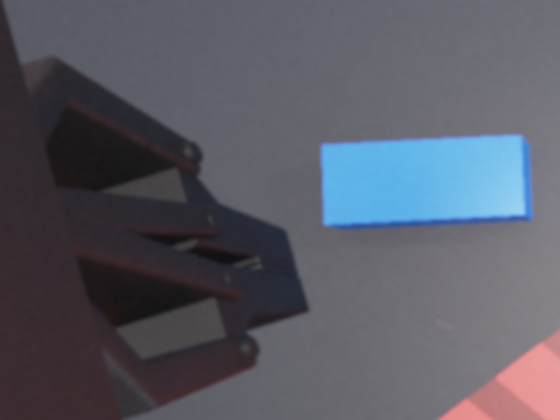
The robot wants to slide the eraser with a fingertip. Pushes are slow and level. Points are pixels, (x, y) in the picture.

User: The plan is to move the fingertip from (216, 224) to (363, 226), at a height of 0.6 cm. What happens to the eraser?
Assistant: It slides, and turns counterclockwise by about 15° (seen from above).
